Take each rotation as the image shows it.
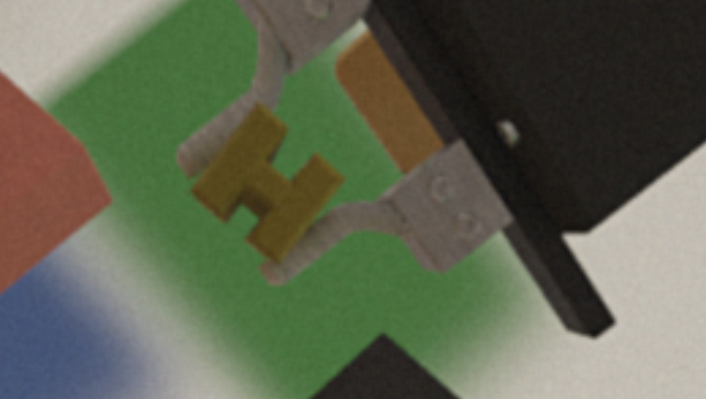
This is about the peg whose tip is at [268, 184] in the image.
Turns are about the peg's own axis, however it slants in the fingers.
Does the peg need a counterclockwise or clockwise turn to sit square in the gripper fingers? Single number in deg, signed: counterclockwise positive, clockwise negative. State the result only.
-13.5
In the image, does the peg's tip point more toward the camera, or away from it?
Toward
